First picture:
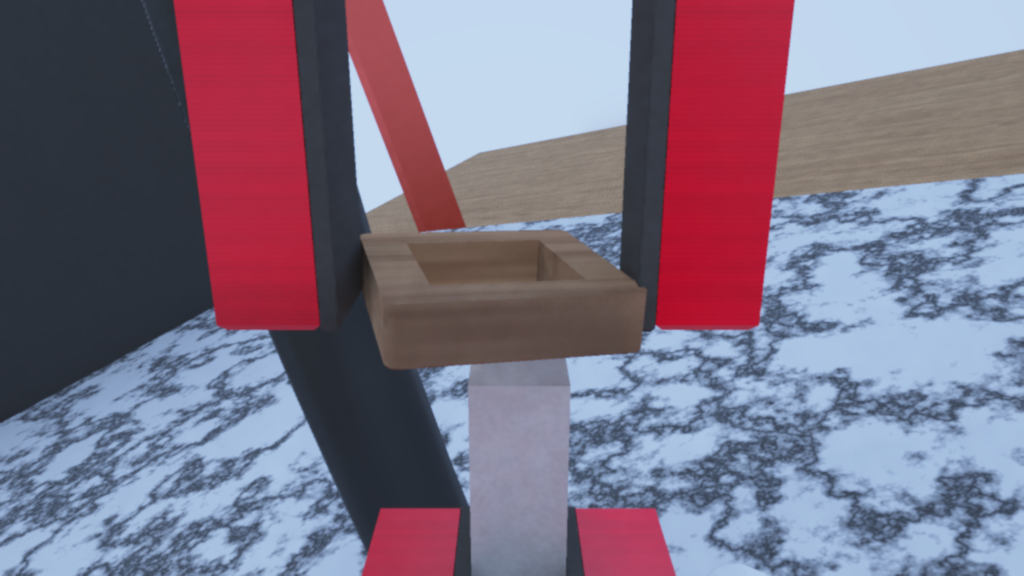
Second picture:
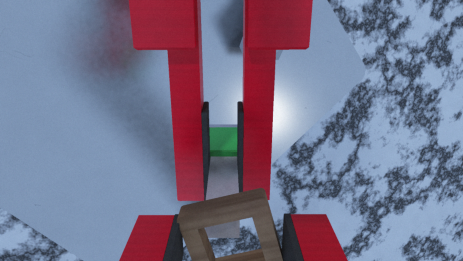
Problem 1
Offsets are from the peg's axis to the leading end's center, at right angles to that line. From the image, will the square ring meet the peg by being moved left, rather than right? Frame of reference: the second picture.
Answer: Yes
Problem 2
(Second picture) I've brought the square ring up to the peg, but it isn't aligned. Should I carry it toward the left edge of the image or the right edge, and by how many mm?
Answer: The left edge, 3.7 mm
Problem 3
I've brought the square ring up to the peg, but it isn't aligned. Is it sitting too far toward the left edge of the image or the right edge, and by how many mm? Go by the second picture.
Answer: The right edge, 3.7 mm
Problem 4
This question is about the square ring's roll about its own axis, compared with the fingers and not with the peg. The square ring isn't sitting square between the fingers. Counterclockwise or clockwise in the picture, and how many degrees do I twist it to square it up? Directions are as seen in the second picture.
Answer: Clockwise, 15.7°
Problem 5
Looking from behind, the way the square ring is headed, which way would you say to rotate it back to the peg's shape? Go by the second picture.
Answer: Clockwise.
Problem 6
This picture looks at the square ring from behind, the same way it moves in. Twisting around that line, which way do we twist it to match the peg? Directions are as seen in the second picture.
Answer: Clockwise.
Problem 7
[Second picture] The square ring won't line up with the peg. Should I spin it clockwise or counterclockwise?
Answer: Spin it 15.7° clockwise.
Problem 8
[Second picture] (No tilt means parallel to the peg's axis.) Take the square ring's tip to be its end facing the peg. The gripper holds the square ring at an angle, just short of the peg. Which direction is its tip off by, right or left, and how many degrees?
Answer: Right, 2.6 degrees
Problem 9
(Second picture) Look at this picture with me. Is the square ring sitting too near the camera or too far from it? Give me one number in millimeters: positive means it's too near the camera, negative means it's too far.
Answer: +1.8 mm
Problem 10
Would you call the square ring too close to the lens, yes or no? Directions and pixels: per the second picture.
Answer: Yes
